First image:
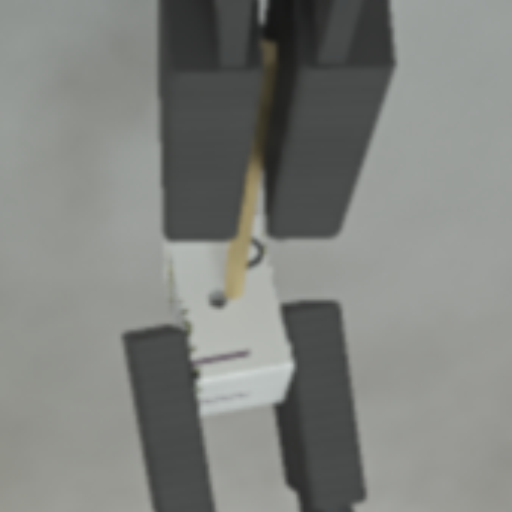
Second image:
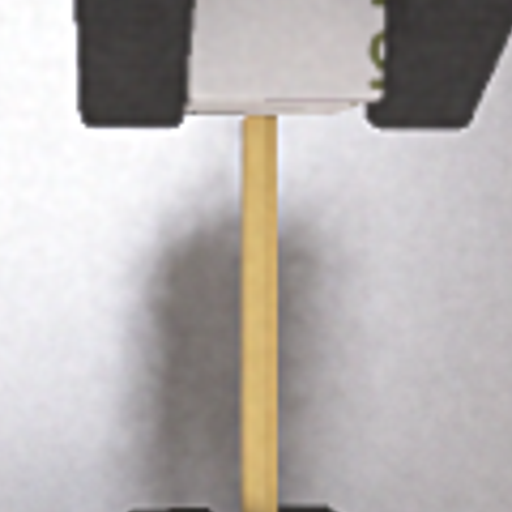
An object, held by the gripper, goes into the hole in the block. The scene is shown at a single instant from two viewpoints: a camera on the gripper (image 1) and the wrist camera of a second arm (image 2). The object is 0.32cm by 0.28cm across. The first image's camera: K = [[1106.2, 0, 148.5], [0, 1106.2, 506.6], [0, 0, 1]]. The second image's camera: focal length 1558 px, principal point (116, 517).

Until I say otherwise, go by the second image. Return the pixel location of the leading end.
(259, 116)
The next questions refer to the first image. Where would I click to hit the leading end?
(233, 291)
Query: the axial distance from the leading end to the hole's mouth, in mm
1 mm
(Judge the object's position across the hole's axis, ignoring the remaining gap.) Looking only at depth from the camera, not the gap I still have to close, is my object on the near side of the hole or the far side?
It's on the far side.
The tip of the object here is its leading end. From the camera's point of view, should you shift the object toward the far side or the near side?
The near side
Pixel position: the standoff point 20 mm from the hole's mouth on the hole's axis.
(226, 235)
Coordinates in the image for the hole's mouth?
(218, 298)
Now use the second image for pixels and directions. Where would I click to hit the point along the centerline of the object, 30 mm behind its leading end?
(259, 463)
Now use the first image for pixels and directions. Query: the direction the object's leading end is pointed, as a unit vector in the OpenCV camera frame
[0.02, 0.22, 0.97]
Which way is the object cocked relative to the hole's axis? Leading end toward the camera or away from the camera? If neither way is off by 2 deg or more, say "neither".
neither
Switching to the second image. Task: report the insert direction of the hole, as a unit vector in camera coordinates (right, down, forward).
[0.00, -0.98, -0.21]
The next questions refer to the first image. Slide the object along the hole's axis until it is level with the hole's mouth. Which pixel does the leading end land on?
(232, 293)
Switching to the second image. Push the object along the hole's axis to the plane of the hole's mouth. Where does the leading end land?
(260, 108)
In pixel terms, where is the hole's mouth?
(288, 107)
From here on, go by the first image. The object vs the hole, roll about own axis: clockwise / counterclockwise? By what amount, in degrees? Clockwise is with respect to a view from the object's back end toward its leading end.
Can't tell exactly from this view: somewhere between 15 deg clockwise and 21 deg counterclockwise. I'd look again from closer, or from another side.
